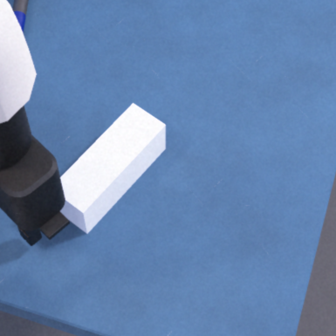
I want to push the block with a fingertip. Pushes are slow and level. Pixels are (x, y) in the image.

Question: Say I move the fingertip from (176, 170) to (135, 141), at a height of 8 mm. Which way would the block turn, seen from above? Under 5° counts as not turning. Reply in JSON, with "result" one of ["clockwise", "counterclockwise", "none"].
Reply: {"result": "counterclockwise"}

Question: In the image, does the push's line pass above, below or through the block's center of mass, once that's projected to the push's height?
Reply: Above it

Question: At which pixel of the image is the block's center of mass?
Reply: (110, 167)

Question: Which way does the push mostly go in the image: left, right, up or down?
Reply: left
